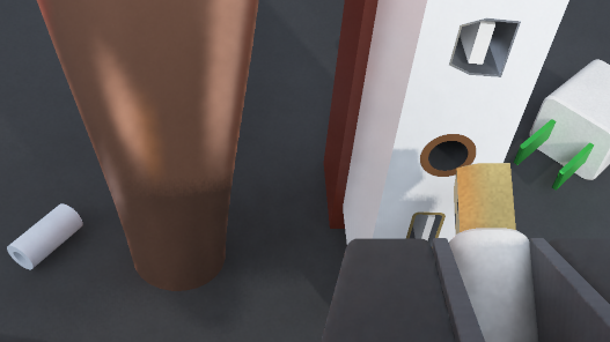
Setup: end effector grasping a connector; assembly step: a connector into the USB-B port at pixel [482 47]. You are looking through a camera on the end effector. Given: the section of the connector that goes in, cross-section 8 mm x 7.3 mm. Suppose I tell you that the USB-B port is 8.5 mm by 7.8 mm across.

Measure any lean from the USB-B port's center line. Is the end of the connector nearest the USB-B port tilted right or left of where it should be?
right

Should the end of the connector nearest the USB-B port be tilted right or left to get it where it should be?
left

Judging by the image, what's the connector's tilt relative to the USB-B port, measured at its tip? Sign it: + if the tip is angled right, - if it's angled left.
11°

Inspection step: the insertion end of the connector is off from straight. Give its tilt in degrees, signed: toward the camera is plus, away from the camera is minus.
9°

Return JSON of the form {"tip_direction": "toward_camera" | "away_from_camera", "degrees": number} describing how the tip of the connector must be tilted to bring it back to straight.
{"tip_direction": "away_from_camera", "degrees": 9}

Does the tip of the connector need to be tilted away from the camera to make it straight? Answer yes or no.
yes

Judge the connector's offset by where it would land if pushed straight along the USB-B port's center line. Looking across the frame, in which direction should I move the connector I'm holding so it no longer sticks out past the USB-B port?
To the right.

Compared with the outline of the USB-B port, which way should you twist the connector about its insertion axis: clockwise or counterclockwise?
Twist it clockwise.

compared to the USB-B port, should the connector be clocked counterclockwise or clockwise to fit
clockwise

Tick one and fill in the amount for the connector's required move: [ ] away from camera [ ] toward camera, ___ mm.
Toward camera, 10.8 mm

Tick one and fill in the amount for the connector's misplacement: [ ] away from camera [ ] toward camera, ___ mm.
Away from camera, 10.8 mm
